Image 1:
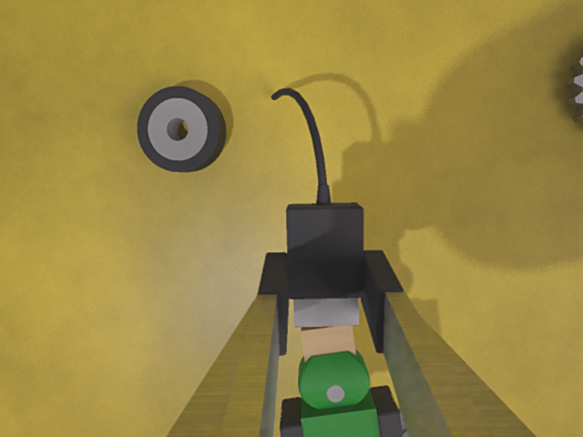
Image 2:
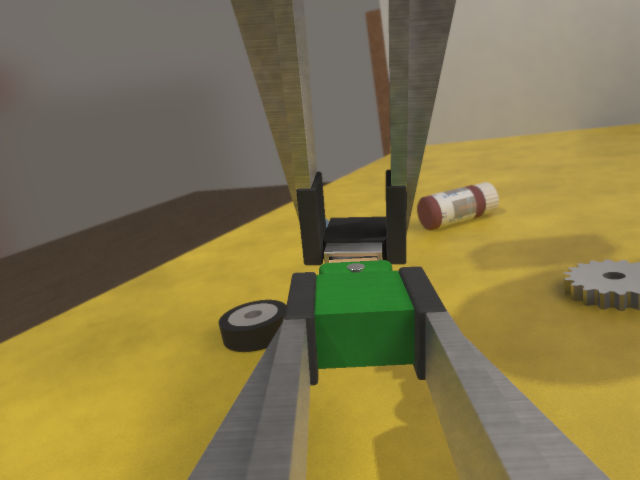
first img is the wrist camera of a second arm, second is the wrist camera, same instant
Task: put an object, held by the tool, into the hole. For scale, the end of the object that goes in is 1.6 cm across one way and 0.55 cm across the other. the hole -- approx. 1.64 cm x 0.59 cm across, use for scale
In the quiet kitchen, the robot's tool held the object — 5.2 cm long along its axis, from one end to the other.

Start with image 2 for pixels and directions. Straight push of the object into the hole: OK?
No. Tilt the object's back end 6° to the left and 4° further from the camera, pivoting on its leading end. Then slide it straight in.
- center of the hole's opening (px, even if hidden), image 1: [325, 321]
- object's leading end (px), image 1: [325, 324]
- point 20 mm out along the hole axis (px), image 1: [326, 381]
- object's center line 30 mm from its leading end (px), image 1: [338, 415]
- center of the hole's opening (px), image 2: [353, 264]
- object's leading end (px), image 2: [353, 266]
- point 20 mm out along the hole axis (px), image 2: [349, 289]
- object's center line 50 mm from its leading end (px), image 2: [364, 336]
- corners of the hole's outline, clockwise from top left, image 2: [328, 256], [377, 256], [377, 272], [329, 272]
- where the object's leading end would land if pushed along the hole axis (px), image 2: [353, 264]
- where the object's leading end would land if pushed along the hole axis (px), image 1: [325, 321]
